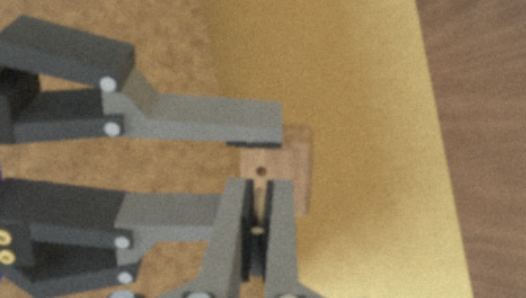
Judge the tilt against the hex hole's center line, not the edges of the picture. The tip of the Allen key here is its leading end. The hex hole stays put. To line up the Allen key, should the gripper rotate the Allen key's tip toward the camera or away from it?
Rotate the tip 10° toward the camera.

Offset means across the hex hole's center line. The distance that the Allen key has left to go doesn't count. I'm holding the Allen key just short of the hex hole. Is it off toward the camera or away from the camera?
It's off toward the camera.

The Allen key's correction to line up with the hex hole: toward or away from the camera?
Away
